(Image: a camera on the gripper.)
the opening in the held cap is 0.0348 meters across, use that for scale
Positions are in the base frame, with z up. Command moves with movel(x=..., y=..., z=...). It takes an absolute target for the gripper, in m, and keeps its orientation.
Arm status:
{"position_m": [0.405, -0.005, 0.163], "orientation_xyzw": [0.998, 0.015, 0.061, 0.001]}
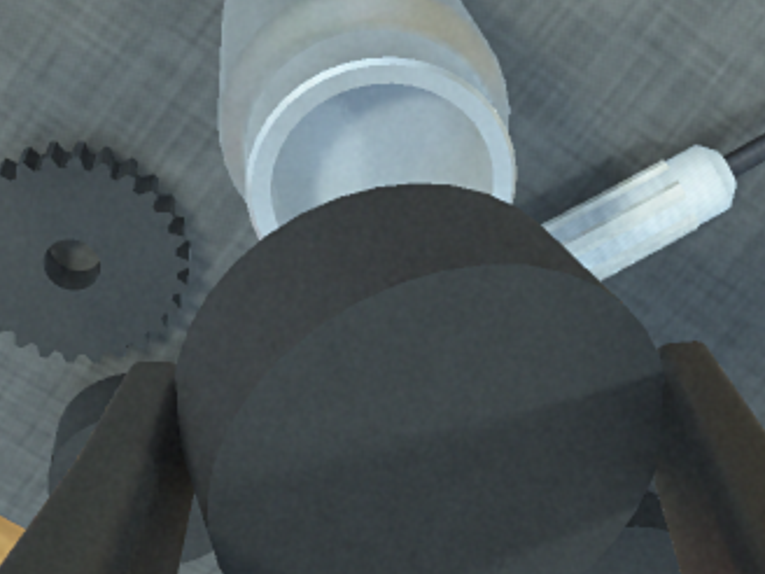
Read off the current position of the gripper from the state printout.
[0.405, -0.005, 0.163]

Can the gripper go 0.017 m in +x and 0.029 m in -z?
movel(x=0.422, y=-0.005, z=0.134)

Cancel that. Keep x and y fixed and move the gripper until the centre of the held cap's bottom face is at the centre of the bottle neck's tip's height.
movel(x=0.405, y=-0.005, z=0.121)
